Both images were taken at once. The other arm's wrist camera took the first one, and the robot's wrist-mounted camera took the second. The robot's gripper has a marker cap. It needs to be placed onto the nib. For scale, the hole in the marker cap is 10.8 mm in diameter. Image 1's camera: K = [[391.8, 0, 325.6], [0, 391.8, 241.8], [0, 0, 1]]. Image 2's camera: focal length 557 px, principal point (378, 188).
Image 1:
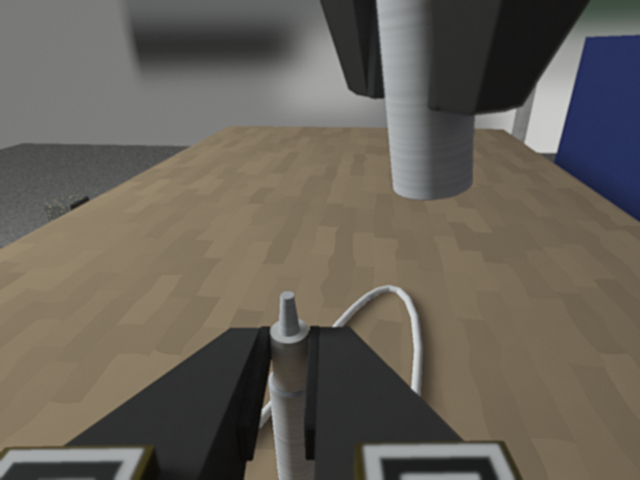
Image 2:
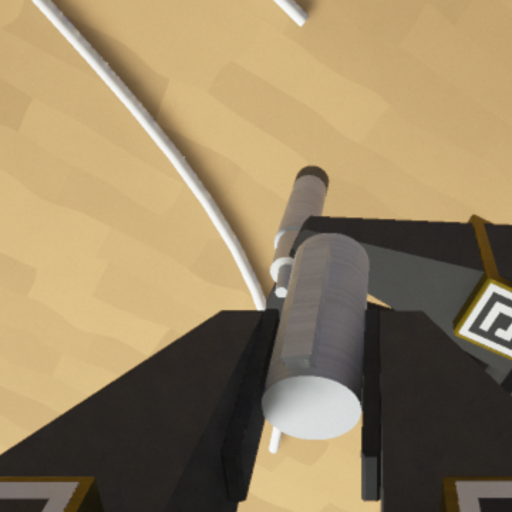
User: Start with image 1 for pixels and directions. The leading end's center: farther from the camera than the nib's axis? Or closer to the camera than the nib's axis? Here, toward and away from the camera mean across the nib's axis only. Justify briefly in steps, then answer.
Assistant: Image 1: leading end at (432, 185), nib at (287, 294)
Image 2: leading end at (332, 261), nib at (281, 292)
Let g be the gap along the axis, d the offset away from image 1's camera, and s the offset to the right in image 1
s ≈ 27.6 mm
In image 1 it looks 17.3 mm out along the axis: 0.83 g + 0.55 d - 0.11 s = 17.3
In image 2 it looks 7.4 mm across the axis (right is positive): -0.97 d + 0.23 s = 7.4
Solving: g = 25.2 mm, d = -1.1 mm
So: Closer

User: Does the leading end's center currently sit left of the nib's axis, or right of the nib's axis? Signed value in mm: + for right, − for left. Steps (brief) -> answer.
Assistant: Leading end at (432, 185), nib at (287, 294)
Gap along the axis ≈ 25.1 mm
Pushed straight on, it lands at (418, 302)
Its miss has a component of 131.6 px right
Scale that way ≈ 4.77 px/mm
Offset = 131.6 / 4.77 = 27.6 mm
So: 27.6

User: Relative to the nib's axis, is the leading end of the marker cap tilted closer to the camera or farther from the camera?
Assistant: Farther

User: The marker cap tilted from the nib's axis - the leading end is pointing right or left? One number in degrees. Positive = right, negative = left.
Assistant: 9

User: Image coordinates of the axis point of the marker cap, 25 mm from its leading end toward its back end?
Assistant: (426, 26)

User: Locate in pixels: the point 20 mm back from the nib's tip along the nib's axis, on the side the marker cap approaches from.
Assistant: (281, 207)

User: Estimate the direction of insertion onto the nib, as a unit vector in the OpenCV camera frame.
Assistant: [0.01, 0.89, 0.45]

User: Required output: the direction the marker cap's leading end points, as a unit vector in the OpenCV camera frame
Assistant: [0.16, 0.86, 0.48]

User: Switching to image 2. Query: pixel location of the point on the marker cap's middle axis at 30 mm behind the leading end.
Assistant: (312, 401)

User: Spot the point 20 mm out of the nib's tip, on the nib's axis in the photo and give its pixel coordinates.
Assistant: (266, 346)

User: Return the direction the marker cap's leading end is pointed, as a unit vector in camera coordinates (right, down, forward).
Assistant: [0.02, -0.53, 0.85]

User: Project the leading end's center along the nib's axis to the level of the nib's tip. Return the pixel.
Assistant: (340, 204)

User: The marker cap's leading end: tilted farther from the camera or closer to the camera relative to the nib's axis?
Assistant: Closer

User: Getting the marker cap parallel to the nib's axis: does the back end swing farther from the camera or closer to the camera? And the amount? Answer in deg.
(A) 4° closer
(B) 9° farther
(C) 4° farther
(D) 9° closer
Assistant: D
